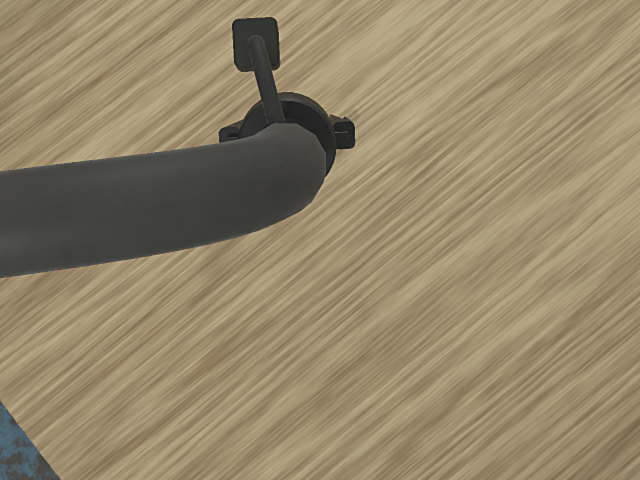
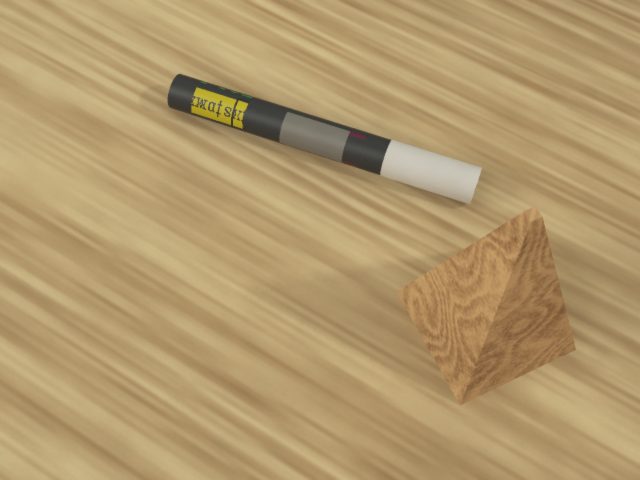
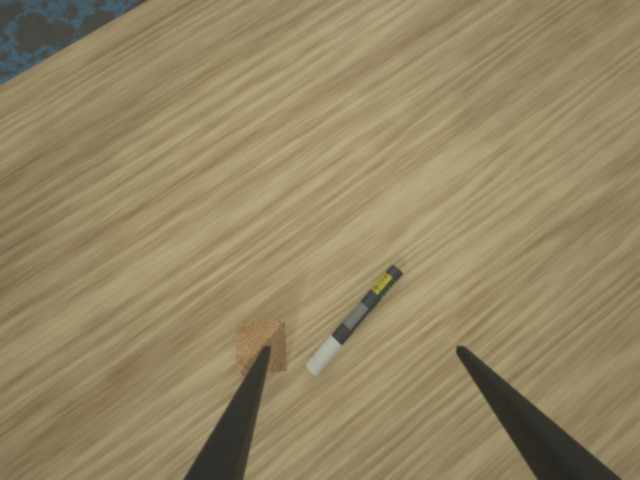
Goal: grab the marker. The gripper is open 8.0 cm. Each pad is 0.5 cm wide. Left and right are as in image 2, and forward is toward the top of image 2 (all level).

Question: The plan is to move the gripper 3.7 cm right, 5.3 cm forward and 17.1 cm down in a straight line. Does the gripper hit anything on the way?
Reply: No.
